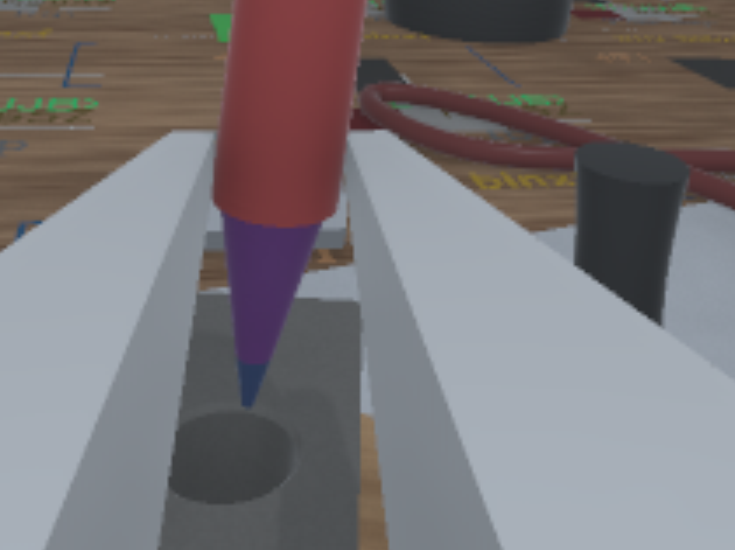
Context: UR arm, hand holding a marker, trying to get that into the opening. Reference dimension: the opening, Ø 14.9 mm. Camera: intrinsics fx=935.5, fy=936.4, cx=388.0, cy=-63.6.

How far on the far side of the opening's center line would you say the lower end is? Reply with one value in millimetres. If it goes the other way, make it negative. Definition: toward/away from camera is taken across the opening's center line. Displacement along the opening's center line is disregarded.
2.3

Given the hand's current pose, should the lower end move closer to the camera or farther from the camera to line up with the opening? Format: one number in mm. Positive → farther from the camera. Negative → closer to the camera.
-2.3

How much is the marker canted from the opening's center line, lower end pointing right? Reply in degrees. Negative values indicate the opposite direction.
-4
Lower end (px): (247, 404)
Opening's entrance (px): (227, 448)
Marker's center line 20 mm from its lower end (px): (270, 233)
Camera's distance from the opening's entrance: 11.7 cm
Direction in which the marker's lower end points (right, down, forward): [-0.14, 0.98, 0.13]
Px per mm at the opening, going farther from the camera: 6.3
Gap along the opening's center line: 3.7 mm
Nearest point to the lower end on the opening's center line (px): (229, 417)
